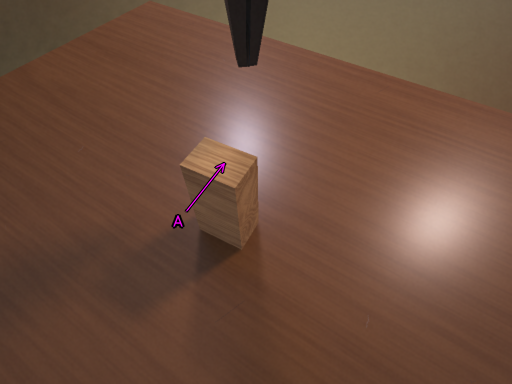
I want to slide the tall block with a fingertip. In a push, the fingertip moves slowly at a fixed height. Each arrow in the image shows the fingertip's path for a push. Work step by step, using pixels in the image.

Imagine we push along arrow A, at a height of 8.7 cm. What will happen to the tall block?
Center of mass: (224, 197)
Path: (186, 210) to (224, 163)
The push is 8.7 cm up, and the edge of the base is 1.7 cm past the center of mass.
Tipping takes table friction over about 0.2, and most tables have more.
Answer: It starts to tip over.
